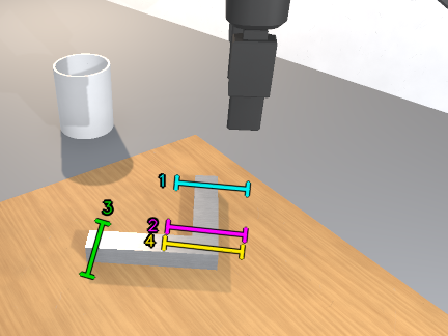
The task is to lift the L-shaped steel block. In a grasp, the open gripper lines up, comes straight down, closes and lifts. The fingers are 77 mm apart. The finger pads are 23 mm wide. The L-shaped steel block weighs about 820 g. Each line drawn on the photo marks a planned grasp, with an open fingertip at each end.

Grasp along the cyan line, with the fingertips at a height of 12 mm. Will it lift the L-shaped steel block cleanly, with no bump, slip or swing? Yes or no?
No
